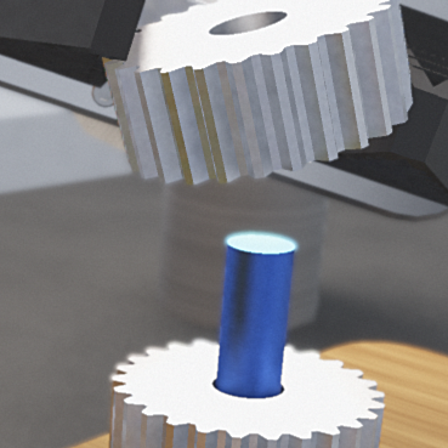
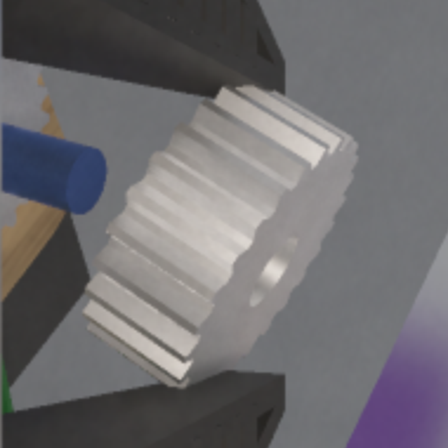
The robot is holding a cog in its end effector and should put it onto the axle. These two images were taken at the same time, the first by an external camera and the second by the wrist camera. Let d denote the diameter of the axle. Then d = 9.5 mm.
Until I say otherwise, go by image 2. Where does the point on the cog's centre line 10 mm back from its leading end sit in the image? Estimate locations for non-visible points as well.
[244, 251]
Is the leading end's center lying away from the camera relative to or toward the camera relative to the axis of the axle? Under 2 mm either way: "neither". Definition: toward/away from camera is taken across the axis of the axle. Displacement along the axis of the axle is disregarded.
neither
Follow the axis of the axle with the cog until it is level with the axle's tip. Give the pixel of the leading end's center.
[83, 182]
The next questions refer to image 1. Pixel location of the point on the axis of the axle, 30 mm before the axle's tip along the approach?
[281, 20]
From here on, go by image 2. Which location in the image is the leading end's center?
[182, 211]
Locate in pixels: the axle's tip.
[87, 181]
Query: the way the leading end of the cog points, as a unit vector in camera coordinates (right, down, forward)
[-0.82, -0.52, 0.24]
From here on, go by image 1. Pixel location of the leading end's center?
[269, 130]
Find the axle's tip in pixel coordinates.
[261, 243]
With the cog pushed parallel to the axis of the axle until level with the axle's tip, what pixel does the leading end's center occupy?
[259, 242]
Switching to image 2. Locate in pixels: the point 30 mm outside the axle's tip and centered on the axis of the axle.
[285, 238]
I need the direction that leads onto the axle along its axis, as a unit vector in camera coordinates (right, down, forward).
[-0.90, -0.26, 0.35]
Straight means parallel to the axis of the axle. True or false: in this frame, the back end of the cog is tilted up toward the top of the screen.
False
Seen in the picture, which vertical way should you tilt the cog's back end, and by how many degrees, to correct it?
Up, 16°
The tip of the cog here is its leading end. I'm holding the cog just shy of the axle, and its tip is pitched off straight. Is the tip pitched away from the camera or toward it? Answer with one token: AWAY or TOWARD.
TOWARD
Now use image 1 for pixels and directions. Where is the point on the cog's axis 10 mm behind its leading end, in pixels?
[254, 58]
